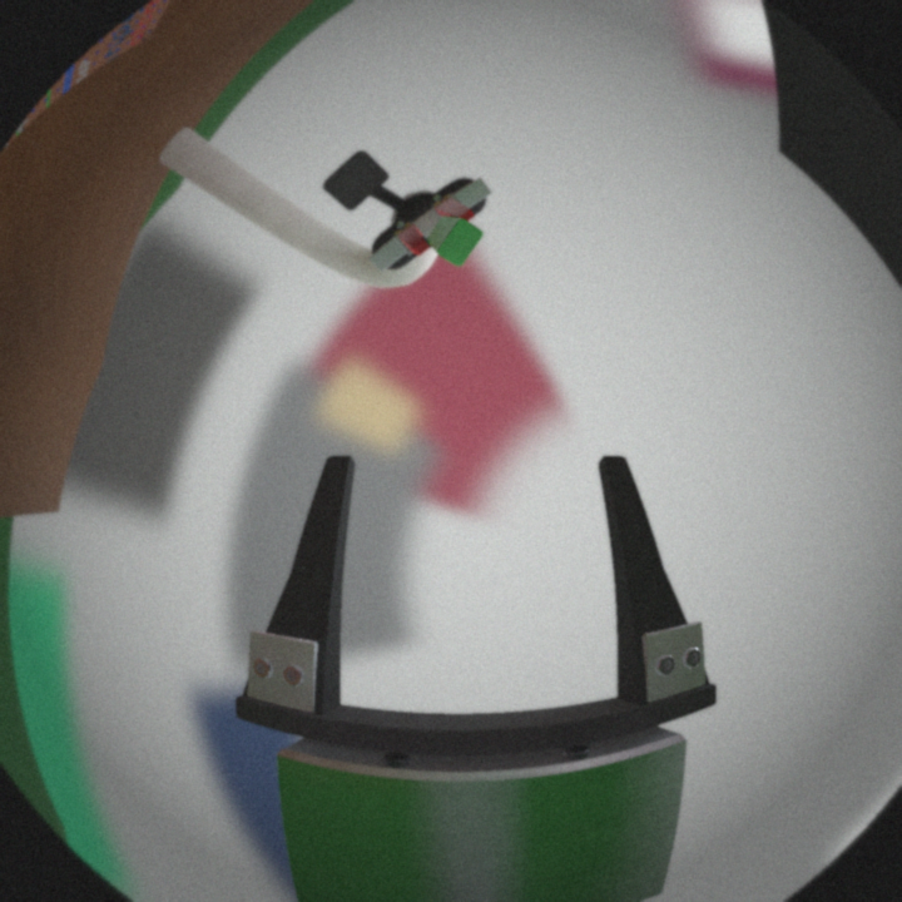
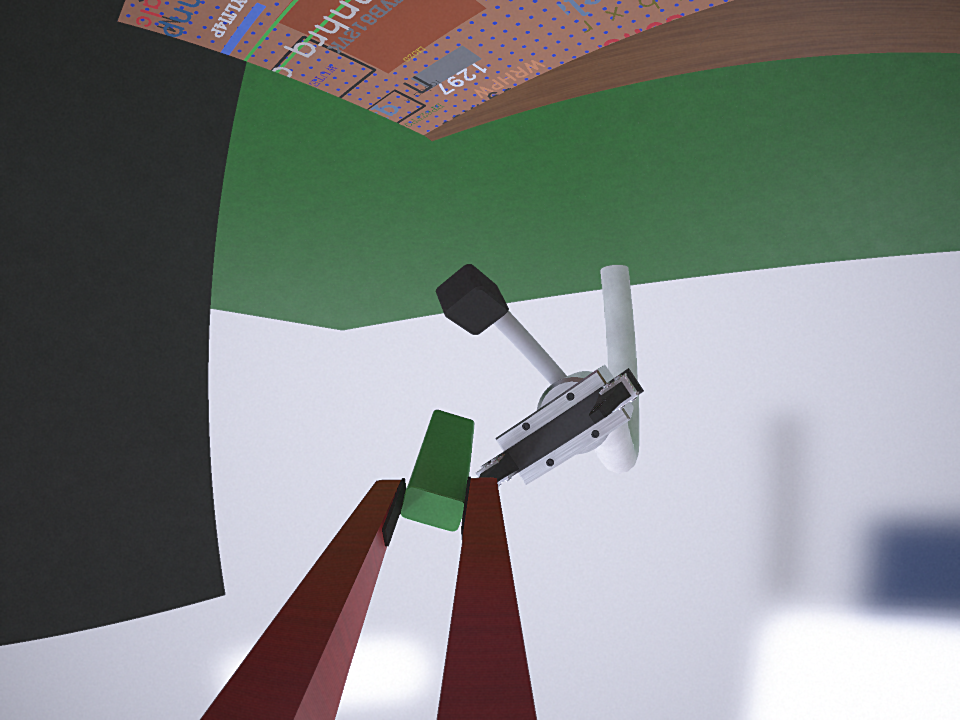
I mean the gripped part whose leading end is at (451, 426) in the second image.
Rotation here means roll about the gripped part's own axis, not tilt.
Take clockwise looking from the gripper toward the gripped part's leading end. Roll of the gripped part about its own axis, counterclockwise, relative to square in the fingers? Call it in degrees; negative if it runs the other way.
-20
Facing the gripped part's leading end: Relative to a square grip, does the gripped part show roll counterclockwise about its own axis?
Yes
